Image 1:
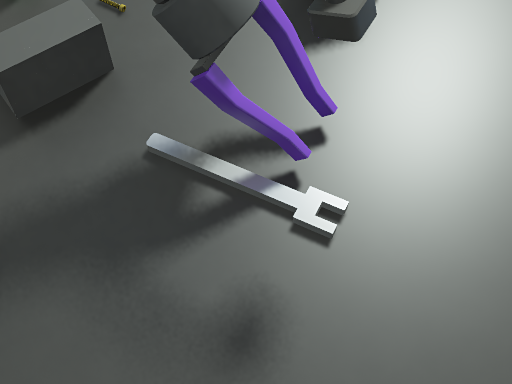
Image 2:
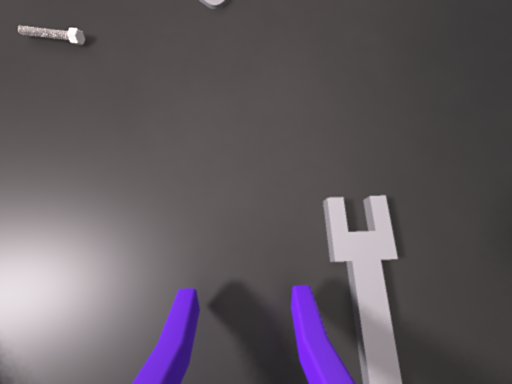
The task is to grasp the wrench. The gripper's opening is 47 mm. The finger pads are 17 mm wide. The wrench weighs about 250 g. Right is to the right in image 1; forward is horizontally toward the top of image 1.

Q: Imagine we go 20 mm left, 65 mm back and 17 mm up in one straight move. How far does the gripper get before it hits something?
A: All the way
